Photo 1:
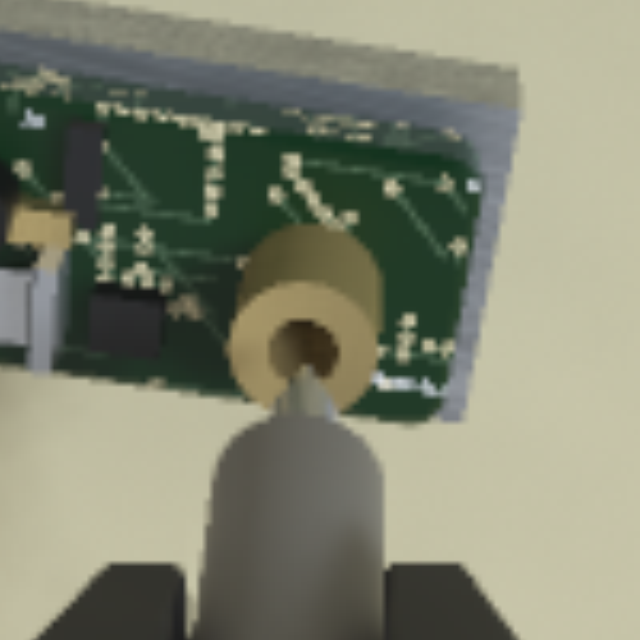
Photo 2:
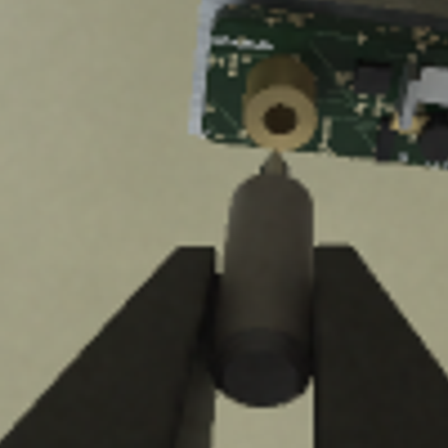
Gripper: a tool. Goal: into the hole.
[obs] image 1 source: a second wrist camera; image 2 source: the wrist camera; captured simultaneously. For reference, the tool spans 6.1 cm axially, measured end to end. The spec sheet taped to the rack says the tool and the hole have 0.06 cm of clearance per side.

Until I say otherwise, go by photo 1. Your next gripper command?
Shift the tool 2.3 mm away from the camera. Then guide it straight in.
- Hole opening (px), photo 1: [303, 352]
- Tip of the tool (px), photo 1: [306, 368]
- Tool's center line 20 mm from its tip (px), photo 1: [298, 490]
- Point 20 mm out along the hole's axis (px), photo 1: [288, 460]
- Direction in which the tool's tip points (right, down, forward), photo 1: [0.00, -0.60, 0.80]
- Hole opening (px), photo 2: [280, 119]
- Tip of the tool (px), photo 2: [275, 151]
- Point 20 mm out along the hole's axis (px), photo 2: [280, 176]
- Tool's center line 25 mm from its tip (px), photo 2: [270, 226]
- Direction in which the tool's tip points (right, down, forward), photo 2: [0.00, -0.60, 0.80]
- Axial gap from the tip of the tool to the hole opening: 7.7 mm
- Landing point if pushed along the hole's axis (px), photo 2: [276, 130]
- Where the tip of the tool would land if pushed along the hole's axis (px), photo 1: [311, 330]
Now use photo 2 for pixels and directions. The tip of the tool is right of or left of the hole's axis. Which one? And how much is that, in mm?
0.8 mm left
